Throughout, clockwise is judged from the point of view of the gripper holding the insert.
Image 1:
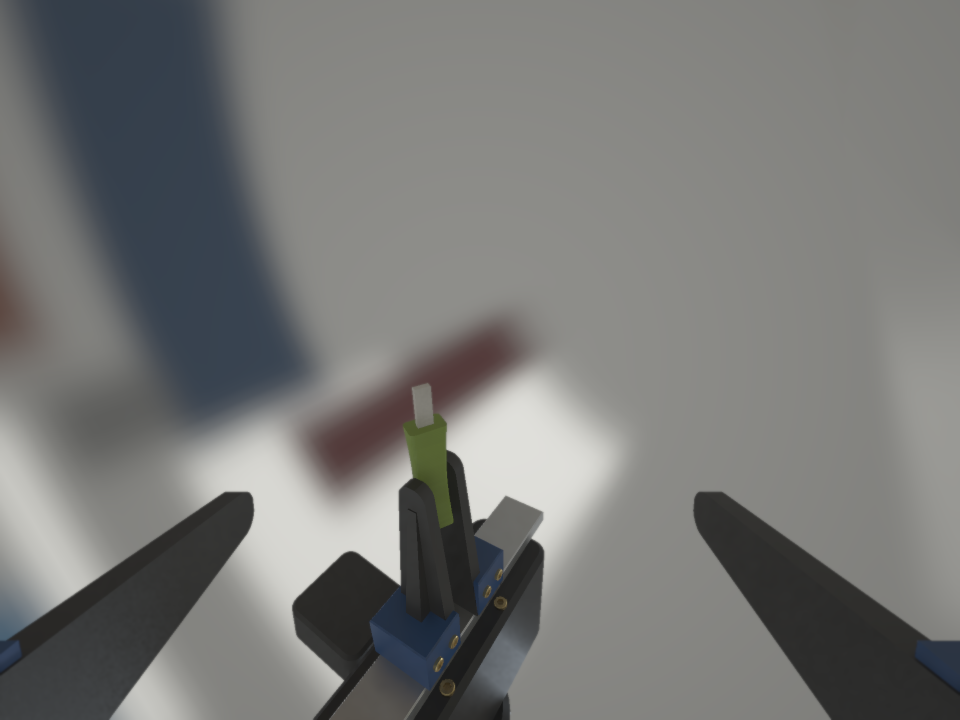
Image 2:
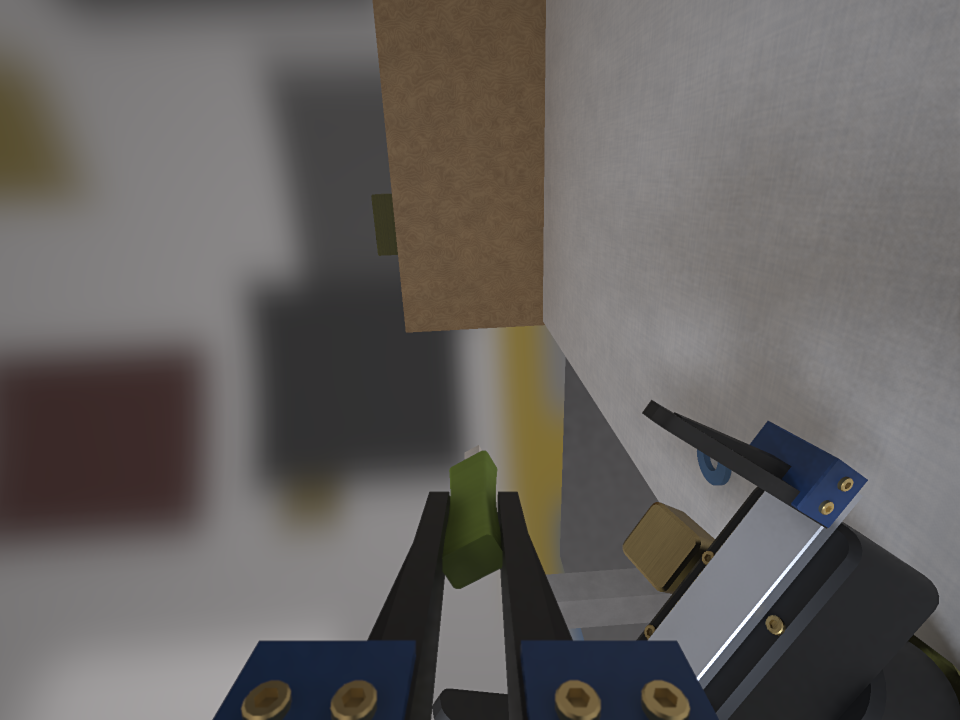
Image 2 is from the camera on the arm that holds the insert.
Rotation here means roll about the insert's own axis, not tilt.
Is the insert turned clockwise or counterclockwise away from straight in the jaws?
Counterclockwise
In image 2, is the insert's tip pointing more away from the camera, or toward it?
Away
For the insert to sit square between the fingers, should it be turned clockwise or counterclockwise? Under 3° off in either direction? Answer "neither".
Clockwise
